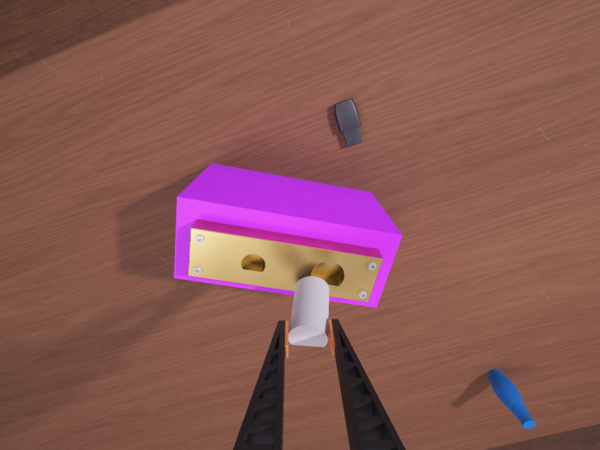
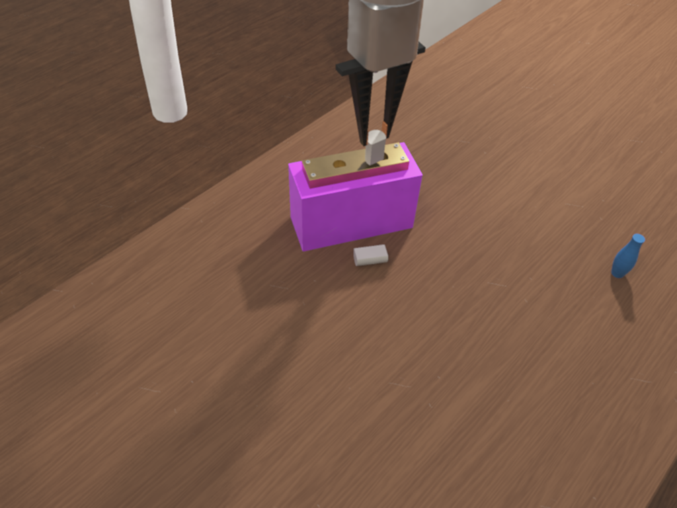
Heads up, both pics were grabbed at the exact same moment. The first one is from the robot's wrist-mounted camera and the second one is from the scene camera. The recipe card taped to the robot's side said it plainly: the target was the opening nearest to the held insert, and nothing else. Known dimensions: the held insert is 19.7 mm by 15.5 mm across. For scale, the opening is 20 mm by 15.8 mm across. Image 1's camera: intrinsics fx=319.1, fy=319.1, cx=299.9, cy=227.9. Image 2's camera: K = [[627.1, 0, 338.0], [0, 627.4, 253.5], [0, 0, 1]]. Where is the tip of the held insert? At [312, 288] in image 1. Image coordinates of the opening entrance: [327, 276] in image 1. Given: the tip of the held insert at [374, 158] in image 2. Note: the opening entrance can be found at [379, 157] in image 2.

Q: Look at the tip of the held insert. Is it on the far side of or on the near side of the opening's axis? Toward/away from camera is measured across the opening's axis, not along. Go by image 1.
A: Far side
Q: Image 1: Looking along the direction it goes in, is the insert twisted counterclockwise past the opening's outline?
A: Yes.
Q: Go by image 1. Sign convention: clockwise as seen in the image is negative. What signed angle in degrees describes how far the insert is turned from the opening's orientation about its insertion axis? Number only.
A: 11
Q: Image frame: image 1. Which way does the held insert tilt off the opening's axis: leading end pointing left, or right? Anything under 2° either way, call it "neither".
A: Right
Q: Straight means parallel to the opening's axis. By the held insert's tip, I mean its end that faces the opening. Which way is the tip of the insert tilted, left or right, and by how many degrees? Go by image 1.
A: Right, 8 degrees
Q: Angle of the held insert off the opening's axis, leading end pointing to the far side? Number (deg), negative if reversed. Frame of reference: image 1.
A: -8
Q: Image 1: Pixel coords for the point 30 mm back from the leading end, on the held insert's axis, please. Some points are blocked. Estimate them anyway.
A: [308, 331]
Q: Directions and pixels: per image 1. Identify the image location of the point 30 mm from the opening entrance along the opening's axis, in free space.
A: [333, 308]
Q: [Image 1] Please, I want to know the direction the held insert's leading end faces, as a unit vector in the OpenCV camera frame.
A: [0.09, -0.55, 0.83]
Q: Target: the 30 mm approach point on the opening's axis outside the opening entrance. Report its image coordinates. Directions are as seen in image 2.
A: [381, 135]
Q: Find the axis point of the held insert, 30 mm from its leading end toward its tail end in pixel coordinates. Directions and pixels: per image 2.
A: [375, 140]
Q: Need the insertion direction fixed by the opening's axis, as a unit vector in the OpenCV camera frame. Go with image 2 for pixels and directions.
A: [-0.03, 0.64, 0.77]
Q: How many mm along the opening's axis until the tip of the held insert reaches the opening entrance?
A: 5.7 mm
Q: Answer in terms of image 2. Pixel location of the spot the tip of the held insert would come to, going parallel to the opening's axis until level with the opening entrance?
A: [373, 162]
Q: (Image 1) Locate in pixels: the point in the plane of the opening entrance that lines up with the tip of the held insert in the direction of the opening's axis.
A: [311, 283]
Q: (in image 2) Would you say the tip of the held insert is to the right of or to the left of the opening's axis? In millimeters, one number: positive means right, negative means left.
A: -4.9
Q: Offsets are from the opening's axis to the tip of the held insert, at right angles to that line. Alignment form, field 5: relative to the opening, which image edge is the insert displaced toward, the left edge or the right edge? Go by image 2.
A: Left edge
